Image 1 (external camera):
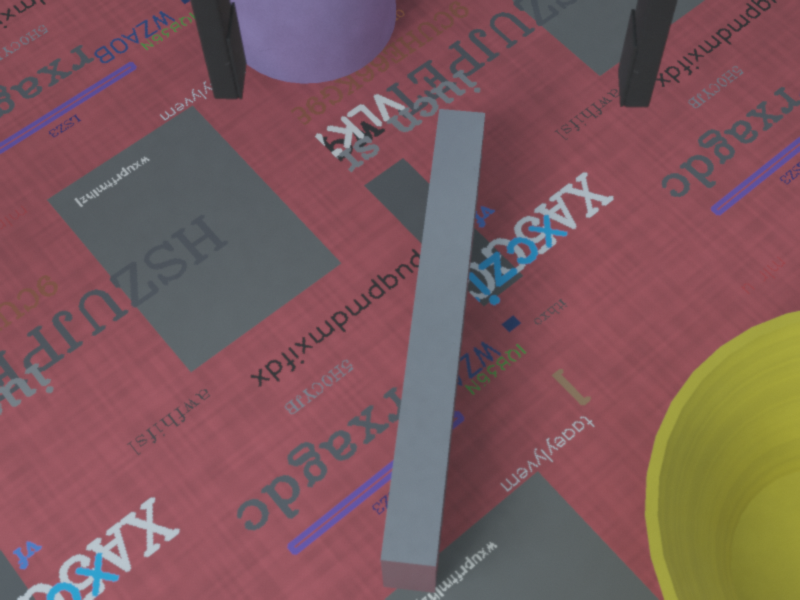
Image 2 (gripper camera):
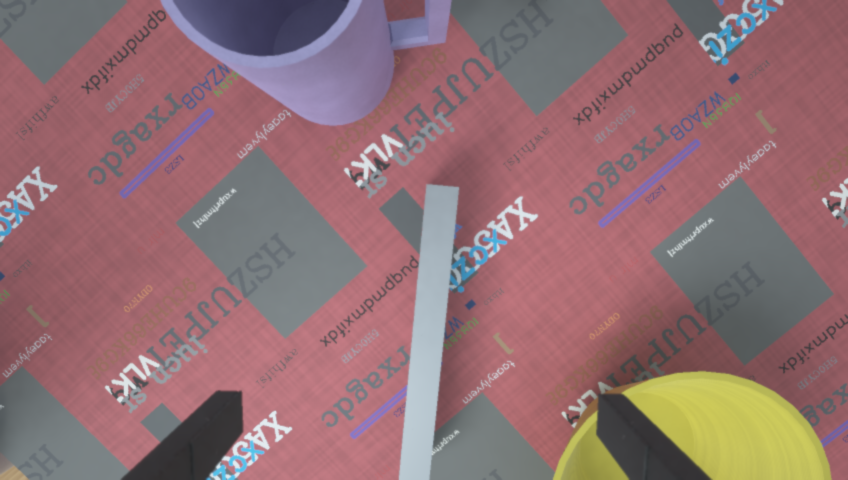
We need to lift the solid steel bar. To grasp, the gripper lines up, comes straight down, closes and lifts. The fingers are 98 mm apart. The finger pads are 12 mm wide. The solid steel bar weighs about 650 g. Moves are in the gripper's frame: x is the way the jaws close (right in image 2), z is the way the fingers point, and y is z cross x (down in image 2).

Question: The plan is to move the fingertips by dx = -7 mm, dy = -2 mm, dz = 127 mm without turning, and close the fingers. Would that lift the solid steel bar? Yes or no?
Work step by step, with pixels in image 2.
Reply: Open fingertips: [327, 295] and [493, 297]
Their height above the table: 3 mm
Way in: clear.
The fingers overlap it by 28 mm from their tips.
Width at the pads: 16 mm
Once gripped, the pads press on it head-on.
Weight: about 650 g
Center of mass: [427, 334], 19 mm horizontally from the middle of where it's gripped
The pads can hold that.
Answer: Yes

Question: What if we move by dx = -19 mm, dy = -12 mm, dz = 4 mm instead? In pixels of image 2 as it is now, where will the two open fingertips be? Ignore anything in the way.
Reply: [180, 360] and [525, 364]

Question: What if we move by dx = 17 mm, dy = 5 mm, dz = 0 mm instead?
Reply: [305, 427] and [656, 430]

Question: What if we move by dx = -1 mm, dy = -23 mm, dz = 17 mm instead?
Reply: [260, 311] and [573, 314]

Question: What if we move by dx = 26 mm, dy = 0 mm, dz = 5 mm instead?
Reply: [339, 403] and [677, 405]
